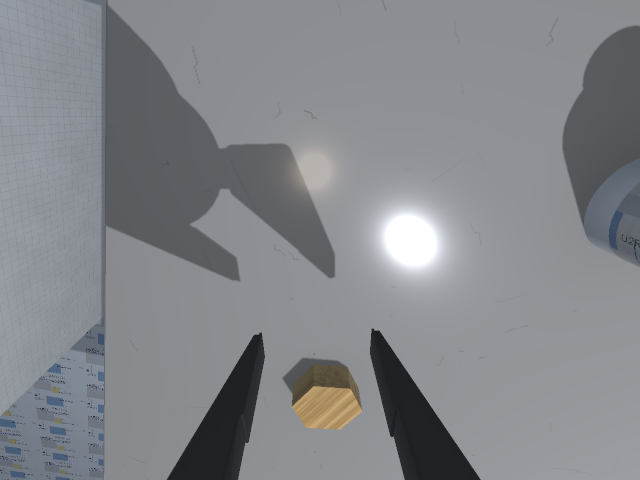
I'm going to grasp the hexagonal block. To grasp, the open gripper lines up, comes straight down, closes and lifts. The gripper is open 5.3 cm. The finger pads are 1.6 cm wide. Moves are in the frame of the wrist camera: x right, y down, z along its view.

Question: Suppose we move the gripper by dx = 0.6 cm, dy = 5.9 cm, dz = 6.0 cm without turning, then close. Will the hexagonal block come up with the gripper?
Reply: Yes
